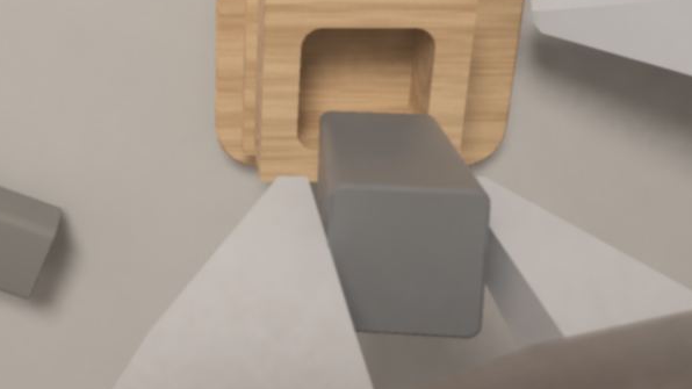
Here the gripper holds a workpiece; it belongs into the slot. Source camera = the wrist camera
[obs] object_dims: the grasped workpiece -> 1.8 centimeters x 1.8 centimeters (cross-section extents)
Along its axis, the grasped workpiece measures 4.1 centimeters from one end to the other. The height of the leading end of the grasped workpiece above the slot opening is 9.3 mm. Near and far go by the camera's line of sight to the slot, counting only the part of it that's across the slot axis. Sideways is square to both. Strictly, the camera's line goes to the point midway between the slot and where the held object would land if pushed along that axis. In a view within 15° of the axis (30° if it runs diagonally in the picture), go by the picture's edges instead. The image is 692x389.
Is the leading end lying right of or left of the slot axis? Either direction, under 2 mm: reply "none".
left
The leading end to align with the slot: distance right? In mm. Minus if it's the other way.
3
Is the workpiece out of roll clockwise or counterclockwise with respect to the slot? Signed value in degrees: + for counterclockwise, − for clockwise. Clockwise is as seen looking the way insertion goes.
0.0
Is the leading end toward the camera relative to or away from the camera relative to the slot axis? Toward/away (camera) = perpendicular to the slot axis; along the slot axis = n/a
away
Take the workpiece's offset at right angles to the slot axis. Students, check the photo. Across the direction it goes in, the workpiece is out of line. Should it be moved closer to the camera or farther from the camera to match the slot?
Closer
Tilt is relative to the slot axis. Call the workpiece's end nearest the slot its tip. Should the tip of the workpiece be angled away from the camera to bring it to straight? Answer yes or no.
no
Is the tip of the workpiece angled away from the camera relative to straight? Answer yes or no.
yes
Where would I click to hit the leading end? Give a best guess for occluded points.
(375, 167)
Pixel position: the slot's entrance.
(364, 90)
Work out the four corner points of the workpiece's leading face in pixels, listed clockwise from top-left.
(322, 113), (433, 116), (427, 221), (318, 216)
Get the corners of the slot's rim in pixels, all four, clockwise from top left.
(301, 27), (437, 27), (424, 150), (295, 150)
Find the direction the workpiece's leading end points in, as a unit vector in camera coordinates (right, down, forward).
[0.11, -0.17, 0.98]
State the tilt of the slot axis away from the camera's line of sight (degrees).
24.6
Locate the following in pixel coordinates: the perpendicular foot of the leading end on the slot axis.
(375, 113)
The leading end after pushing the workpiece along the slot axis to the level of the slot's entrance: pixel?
(364, 142)
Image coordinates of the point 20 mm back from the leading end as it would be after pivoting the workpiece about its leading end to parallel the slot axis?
(403, 233)
